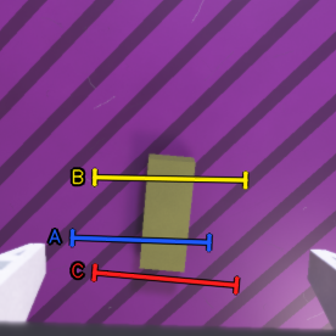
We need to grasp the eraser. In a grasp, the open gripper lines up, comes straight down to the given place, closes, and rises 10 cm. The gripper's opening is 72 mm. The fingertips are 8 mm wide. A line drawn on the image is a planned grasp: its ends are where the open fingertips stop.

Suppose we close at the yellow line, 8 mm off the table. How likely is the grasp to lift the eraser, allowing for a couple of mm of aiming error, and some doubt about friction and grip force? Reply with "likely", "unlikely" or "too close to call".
likely
